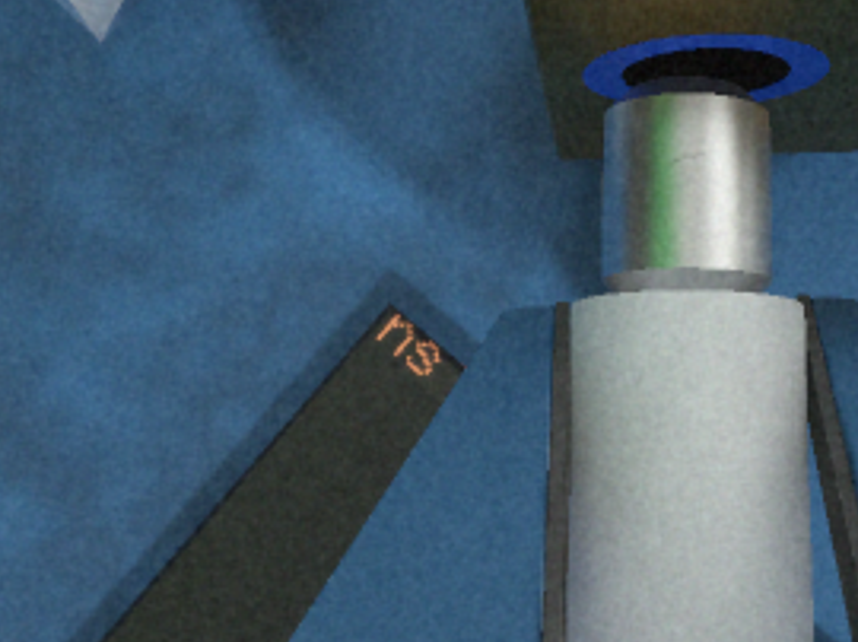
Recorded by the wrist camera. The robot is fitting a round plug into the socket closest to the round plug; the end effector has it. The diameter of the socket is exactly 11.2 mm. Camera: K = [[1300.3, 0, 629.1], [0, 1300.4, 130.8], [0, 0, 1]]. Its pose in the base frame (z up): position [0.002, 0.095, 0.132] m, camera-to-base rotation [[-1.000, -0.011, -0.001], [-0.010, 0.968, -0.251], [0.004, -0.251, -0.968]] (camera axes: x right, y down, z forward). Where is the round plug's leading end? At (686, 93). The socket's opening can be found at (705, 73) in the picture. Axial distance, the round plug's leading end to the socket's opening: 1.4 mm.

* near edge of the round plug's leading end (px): (685, 76)
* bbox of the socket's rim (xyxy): [621, 46, 790, 96]
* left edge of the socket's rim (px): (621, 77)
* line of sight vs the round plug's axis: 72.9°
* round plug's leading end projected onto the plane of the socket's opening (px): (685, 73)
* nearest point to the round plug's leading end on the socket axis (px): (706, 93)
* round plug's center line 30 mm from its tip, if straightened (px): (707, 575)

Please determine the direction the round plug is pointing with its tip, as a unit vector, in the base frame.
[0.00, -1.00, -0.02]

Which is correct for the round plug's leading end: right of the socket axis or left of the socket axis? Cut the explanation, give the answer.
left

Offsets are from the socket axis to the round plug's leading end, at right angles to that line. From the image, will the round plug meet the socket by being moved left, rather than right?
No

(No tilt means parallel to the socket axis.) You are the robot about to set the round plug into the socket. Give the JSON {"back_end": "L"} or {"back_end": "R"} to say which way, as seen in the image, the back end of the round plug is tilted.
{"back_end": "L"}
